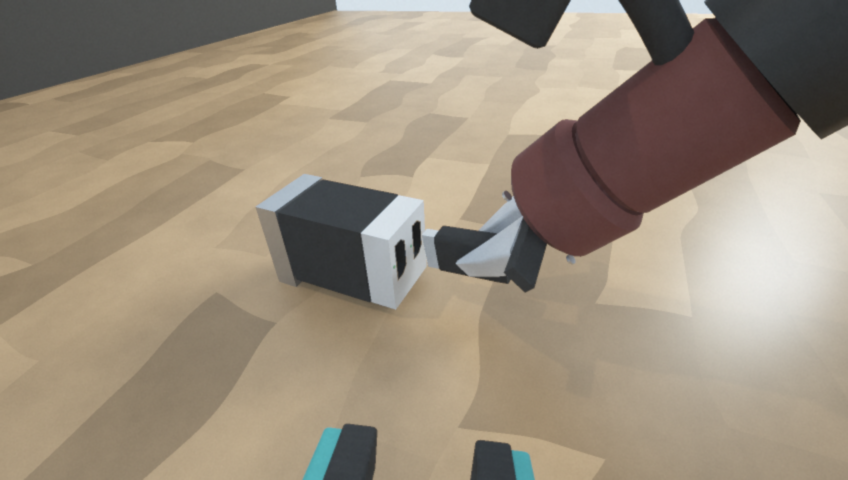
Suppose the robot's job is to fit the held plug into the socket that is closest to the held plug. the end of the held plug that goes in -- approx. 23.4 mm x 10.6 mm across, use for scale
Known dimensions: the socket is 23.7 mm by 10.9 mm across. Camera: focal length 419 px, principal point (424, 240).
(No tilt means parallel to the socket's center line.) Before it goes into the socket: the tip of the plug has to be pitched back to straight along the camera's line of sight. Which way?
Toward the lens
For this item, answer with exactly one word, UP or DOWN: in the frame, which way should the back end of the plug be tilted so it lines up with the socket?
DOWN
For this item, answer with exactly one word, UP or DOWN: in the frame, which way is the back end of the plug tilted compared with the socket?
UP
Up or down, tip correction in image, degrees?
Up 3.2°
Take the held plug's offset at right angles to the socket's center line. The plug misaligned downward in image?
Yes
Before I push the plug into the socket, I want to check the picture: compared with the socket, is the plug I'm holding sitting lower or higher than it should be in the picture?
lower
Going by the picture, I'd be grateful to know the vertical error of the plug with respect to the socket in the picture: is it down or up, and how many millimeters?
Down, 2.7 mm
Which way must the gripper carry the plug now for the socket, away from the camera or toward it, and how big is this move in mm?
Toward the camera, 3.0 mm.
